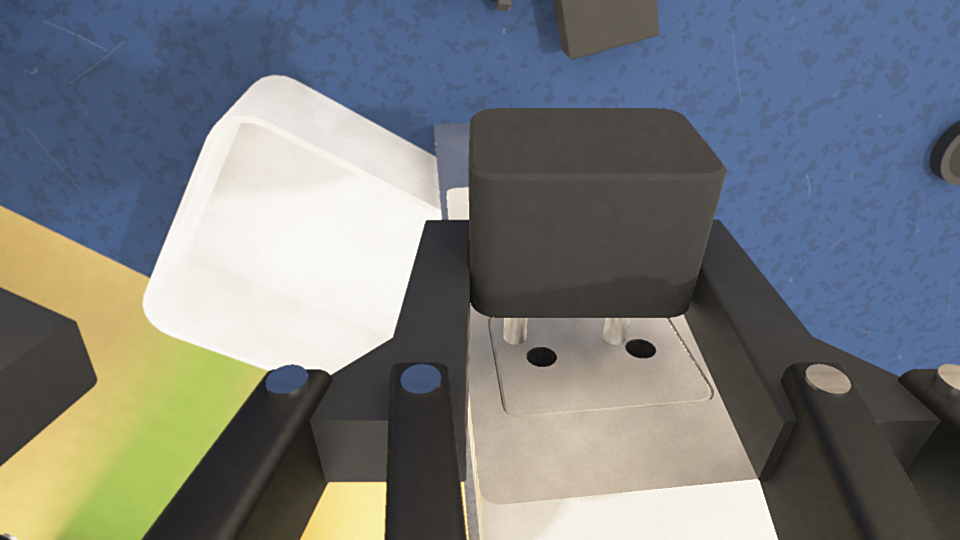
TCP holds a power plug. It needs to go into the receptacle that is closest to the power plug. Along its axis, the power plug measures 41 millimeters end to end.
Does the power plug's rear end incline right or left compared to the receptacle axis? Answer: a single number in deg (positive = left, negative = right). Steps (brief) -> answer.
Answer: Tip at (564, 338)
30 mm back along its center line: (580, 200)
If it were straight, that would be at (574, 195)
The difference has a component of 6.4 px right
At about 6.23 px/mm, that's 6.4 / 6.23 = 1.0 mm
Its rear end leans asin(1.0 / 30) = 2° that way, so its tip points left
=> -2
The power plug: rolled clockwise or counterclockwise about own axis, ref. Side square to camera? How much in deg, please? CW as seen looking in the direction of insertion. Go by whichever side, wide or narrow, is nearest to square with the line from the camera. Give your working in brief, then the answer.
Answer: Across its tip, its midline runs from (503, 338) to (624, 338)
Square to the camera, that would run from (504, 330) to (626, 346)
So it's rolled about 11° counterclockwise
=> 11° counterclockwise
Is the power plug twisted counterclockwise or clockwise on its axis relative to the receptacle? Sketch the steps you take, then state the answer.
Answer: Across its tip, its midline runs from (503, 338) to (624, 338)
Matched to the receptacle, that would run from (504, 342) to (623, 334)
So it's rolled about 5° clockwise
=> Clockwise
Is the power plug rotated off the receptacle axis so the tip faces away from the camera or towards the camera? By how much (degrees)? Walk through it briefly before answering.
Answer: If it were straight, the power plug would be seen about 51° from end-on
It's seen about 48° from end-on
Its rear end leans 51 - 48 = 3° towards the camera, so its tip points away from the camera
=> 3° away
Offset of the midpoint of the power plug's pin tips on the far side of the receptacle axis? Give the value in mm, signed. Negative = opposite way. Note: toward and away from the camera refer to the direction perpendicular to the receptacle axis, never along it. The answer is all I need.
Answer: 1.8
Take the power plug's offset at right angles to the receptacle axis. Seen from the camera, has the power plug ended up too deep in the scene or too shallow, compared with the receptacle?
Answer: Too deep
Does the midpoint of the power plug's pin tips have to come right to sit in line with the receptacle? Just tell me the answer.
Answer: Yes
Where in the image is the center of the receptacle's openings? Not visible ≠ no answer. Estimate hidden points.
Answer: (591, 352)
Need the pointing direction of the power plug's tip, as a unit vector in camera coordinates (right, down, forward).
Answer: [0.00, 0.81, 0.58]
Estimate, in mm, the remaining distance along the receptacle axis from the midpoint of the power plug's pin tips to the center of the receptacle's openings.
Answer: 1.1 mm
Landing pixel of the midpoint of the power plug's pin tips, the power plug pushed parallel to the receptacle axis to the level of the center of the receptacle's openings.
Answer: (564, 343)
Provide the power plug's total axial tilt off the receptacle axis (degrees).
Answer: 3
